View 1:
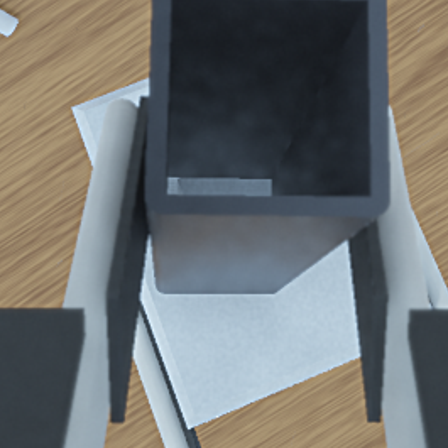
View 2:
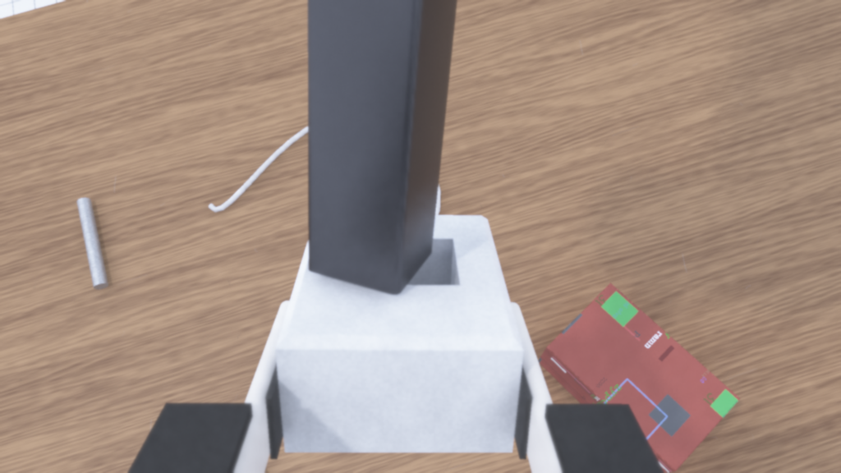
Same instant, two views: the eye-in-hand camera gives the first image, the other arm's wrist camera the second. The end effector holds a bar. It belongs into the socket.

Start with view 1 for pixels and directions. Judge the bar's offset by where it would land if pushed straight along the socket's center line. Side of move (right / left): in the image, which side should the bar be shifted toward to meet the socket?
Right

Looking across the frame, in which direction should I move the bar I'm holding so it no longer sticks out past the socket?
To the right.

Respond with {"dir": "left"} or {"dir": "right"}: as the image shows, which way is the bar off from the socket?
{"dir": "left"}

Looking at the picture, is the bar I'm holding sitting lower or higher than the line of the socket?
lower

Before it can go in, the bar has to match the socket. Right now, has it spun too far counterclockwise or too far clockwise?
clockwise

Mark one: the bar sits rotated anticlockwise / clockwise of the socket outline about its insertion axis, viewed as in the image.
clockwise

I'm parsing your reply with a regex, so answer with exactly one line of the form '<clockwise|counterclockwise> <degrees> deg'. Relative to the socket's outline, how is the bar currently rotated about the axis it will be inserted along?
clockwise 22 deg

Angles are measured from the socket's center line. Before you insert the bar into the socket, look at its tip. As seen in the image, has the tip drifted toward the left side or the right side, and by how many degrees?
The left side, 4 degrees
